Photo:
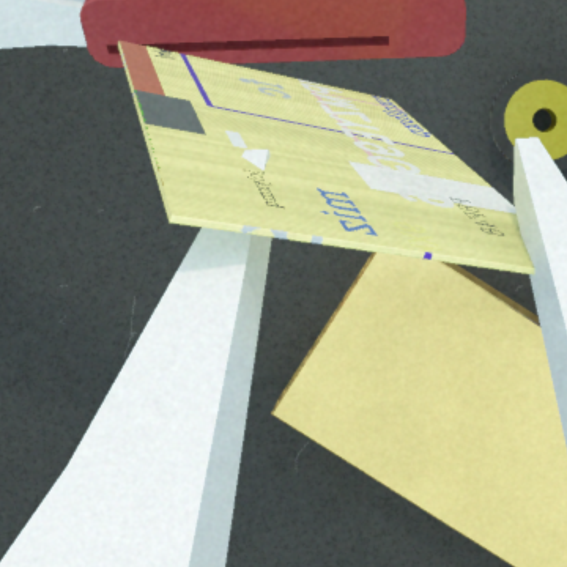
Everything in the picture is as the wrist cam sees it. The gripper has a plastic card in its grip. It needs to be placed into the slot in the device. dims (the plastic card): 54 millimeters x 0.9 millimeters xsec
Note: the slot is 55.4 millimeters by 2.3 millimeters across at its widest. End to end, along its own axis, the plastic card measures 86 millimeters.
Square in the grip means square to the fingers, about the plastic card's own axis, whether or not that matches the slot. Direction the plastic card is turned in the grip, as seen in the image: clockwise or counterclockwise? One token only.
clockwise
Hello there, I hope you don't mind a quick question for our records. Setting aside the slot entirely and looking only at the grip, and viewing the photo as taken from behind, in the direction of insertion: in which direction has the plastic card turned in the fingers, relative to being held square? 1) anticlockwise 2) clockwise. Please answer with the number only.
2
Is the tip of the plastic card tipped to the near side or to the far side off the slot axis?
far side
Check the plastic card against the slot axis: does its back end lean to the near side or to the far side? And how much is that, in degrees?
near side, 23.8°
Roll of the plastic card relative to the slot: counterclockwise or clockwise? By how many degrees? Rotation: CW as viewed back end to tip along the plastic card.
clockwise, 22.4°
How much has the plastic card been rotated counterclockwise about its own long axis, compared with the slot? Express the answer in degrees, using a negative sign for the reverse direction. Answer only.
-22.4
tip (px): [262, 73]
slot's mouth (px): [250, 45]
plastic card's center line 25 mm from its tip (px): [290, 109]
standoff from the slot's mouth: 9.1 mm
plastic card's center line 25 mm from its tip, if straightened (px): [251, 158]
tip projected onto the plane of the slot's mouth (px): [266, 46]
